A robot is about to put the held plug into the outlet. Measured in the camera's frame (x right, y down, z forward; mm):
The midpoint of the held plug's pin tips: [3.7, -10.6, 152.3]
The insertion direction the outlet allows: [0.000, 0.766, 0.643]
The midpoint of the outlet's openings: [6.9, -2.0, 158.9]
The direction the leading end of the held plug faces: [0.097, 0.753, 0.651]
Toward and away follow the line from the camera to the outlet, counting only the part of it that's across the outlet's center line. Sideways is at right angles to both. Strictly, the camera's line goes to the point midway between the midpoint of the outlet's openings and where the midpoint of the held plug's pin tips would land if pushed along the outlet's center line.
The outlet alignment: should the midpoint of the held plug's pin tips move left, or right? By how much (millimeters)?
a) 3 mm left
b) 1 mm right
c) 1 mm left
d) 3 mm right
d

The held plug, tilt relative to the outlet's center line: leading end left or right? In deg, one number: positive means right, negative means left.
+6

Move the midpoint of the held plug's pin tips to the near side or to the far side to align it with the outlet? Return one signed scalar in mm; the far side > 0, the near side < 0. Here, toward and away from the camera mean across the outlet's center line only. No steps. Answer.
0

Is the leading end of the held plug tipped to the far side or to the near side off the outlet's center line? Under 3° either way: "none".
none
